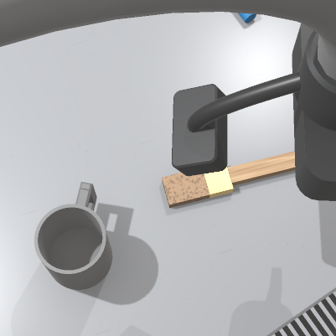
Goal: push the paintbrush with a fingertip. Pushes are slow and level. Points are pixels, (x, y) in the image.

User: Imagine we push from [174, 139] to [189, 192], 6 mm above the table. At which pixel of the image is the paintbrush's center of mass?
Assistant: [226, 177]

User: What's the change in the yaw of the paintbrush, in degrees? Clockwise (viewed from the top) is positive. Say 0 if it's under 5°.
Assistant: -20
